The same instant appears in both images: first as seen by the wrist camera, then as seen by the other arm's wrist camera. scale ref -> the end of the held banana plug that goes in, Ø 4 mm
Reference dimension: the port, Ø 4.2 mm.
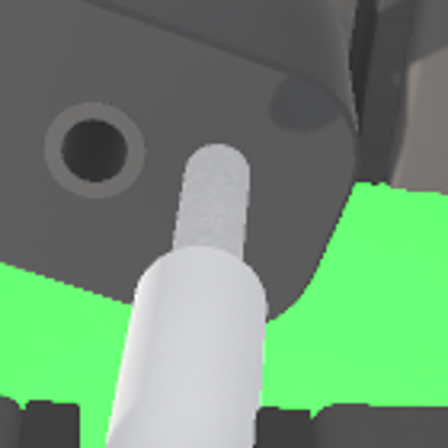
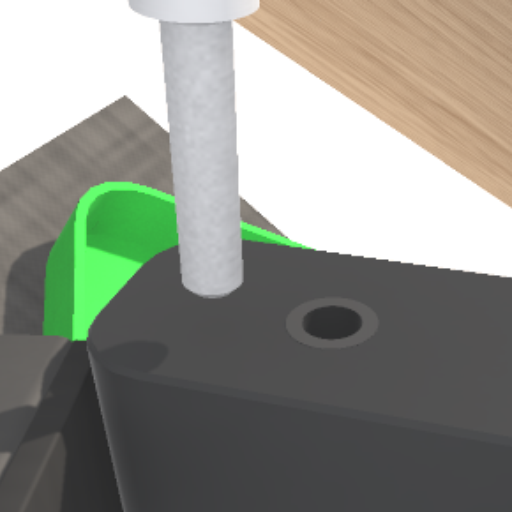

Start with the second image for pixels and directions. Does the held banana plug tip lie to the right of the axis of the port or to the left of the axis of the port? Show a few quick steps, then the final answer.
Leading end at (213, 286), port at (332, 322)
Gap along the axis ≈ 3.3 mm
Pushed straight in, it lands at (217, 327)
Its miss has a component of 114.3 px to the left
Scale that way ≈ 14.55 px/mm
Offset = 114.3 / 14.55 = 7.9 mm
Answer: left

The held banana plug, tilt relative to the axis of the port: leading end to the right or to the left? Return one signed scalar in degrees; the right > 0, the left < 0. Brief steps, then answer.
Leading end at (213, 286)
10 mm back along its center line: (203, 143)
If it were straight, that would be at (196, 143)
The difference has a component of 7.4 px to the right
At about 16.84 px/mm, that's 7.4 / 16.84 = 0.4 mm
Its rear end leans asin(0.4 / 10) = 2° that way, so its leading end points to the left
Answer: -2
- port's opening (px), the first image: (94, 150)
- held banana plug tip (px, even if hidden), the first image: (218, 171)
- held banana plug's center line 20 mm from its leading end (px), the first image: (198, 324)
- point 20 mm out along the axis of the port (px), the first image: (69, 296)
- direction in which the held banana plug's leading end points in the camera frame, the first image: [0.08, -0.58, 0.81]
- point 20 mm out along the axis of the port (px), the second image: (324, 23)
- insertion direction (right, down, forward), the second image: [0.00, 0.77, 0.64]
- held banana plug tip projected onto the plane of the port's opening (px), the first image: (218, 150)
